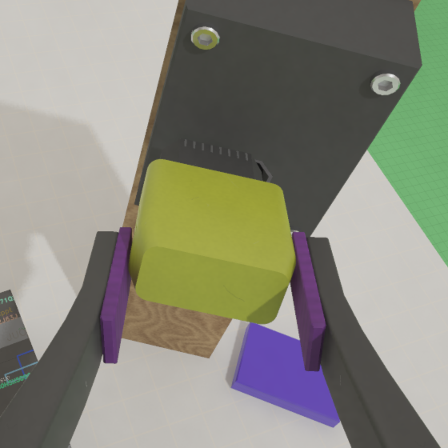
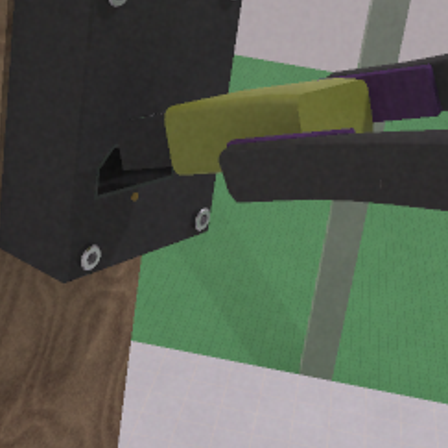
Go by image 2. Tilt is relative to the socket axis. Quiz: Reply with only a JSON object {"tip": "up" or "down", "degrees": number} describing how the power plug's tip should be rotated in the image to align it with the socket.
{"tip": "up", "degrees": 20}
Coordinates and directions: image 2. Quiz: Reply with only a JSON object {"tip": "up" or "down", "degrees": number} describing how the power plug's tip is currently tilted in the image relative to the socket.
{"tip": "down", "degrees": 20}
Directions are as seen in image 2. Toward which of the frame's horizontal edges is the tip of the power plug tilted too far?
Toward the bottom edge
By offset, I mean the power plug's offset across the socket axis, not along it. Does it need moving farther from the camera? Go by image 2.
Yes.
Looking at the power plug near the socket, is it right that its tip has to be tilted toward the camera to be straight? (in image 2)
Yes
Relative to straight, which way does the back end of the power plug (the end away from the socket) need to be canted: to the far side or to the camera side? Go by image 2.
Far side
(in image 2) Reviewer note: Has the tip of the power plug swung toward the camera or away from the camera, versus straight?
The tip has swung 8° away from the camera.
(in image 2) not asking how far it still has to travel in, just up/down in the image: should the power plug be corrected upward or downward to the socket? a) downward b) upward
a
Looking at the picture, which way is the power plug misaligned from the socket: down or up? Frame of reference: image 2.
Up
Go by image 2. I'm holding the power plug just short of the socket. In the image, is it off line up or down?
up
